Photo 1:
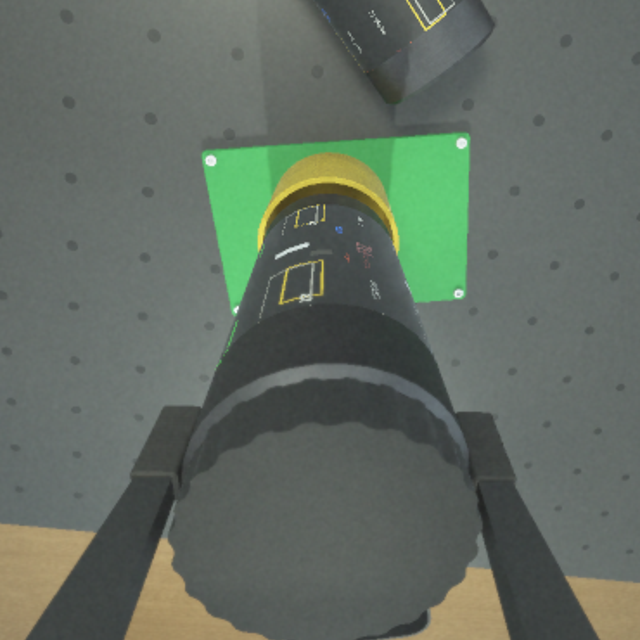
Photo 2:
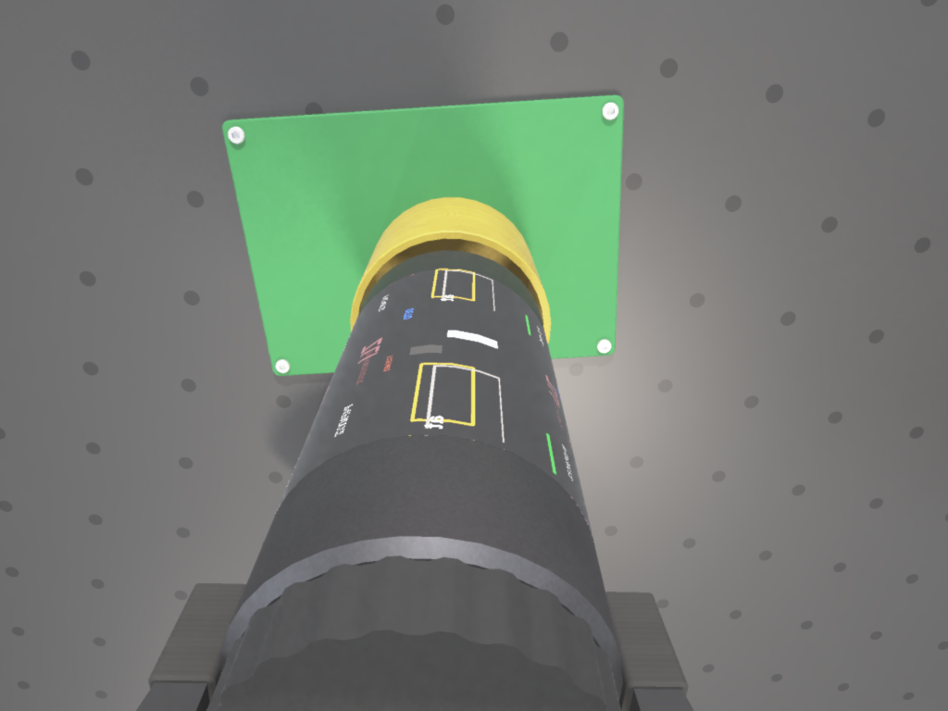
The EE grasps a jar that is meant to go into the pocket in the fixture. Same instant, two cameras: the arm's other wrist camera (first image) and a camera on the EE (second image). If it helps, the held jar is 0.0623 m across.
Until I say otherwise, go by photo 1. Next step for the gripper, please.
It's lined up and straight, so slide it straight in.
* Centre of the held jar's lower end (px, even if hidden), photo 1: (328, 255)
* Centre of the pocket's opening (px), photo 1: (328, 246)
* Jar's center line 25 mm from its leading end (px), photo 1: (328, 277)
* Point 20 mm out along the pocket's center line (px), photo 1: (327, 263)
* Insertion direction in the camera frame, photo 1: [-0.05, -0.38, 0.92]
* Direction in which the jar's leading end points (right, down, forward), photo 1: [-0.07, -0.35, 0.93]
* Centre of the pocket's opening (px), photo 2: (450, 329)
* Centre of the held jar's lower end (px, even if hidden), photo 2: (450, 338)
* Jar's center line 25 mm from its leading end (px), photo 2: (447, 372)
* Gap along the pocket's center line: 9.4 mm
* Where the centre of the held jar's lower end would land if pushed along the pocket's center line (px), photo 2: (451, 327)
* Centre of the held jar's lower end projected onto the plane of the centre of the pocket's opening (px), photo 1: (328, 247)
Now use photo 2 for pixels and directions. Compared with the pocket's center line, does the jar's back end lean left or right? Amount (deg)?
1 degree left
